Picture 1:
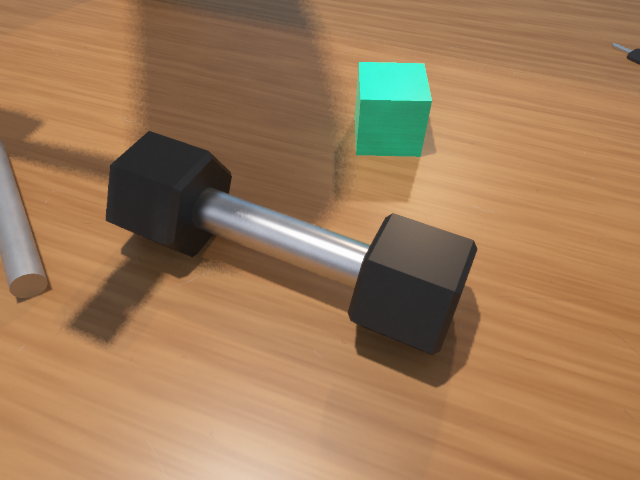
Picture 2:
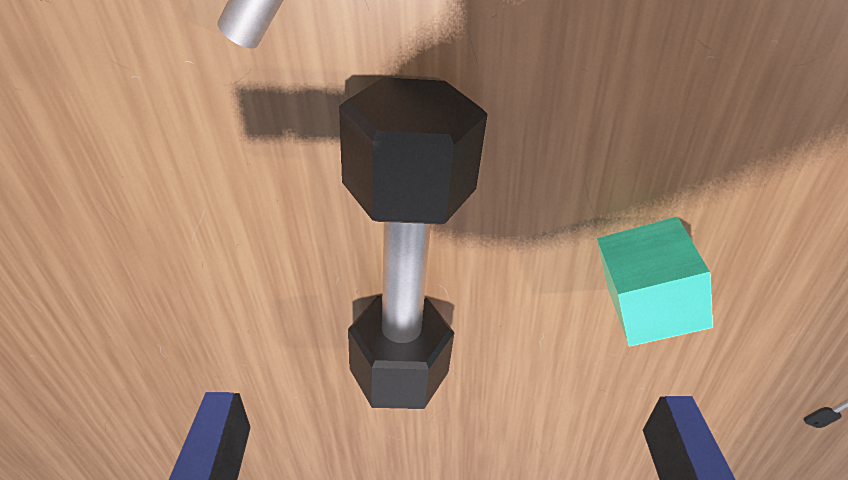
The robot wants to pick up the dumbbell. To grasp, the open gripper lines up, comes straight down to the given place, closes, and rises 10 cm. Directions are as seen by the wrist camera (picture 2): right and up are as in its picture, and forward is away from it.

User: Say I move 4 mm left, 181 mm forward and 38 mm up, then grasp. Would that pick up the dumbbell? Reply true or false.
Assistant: true

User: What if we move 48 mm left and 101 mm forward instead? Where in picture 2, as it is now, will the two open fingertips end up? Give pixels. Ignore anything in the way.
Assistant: (209, 335) and (439, 338)

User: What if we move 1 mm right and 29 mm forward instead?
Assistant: (283, 378) and (613, 381)
